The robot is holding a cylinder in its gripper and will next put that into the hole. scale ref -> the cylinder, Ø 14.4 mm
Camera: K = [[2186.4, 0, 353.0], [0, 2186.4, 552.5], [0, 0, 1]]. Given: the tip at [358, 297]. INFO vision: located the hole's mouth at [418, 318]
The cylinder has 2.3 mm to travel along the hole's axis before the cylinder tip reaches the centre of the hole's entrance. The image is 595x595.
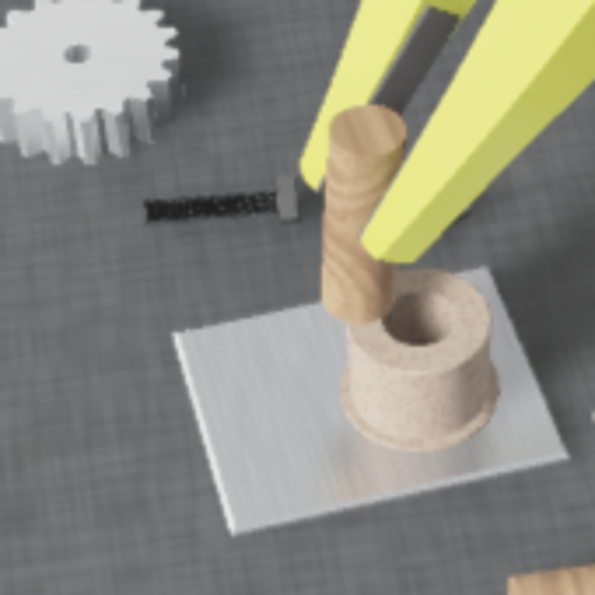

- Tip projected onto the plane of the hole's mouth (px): [358, 305]
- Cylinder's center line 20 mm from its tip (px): [362, 221]
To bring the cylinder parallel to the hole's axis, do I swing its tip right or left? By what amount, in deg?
4 deg right
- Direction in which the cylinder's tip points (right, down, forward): [-0.04, 0.64, 0.77]
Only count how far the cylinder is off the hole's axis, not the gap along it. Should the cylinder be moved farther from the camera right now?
No
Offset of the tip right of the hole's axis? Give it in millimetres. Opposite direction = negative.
-11.8
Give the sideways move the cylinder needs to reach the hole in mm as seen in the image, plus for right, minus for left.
+11.8 mm
